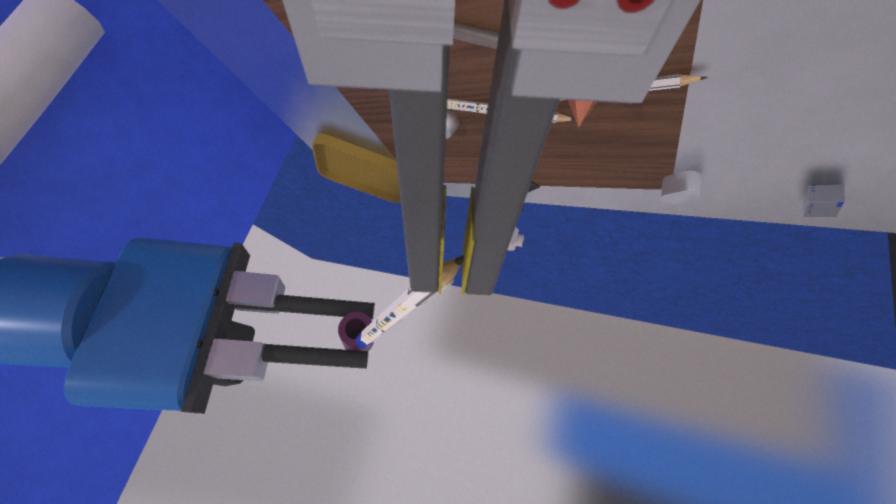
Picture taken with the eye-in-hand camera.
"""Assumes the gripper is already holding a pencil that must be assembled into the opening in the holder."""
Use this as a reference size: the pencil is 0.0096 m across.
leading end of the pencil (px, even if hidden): (362, 340)
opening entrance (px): (355, 328)
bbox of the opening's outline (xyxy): [344, 318, 366, 339]
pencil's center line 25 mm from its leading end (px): (372, 333)
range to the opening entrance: 27.1 cm
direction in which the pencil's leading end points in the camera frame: [-0.40, 0.37, 0.84]
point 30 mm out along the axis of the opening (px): (352, 316)
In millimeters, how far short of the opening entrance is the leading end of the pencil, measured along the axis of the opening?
Can't tell exactly when looking along the axis: about 0 to 21 mm. A look from the side would help.
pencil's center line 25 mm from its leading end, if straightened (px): (360, 331)
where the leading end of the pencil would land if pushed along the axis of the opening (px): (363, 344)
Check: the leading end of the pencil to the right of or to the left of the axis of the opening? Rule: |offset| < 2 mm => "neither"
right
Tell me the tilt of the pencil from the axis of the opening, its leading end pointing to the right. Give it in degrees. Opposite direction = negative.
-15
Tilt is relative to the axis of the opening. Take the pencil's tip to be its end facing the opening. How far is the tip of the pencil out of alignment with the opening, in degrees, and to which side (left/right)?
15 degrees, left
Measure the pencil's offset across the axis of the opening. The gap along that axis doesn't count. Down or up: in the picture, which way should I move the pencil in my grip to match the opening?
up
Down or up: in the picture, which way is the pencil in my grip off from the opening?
down
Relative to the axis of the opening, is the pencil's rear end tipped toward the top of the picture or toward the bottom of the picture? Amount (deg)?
1 degree down
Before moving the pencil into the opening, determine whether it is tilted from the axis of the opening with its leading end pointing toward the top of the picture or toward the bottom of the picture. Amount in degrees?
1 degree up
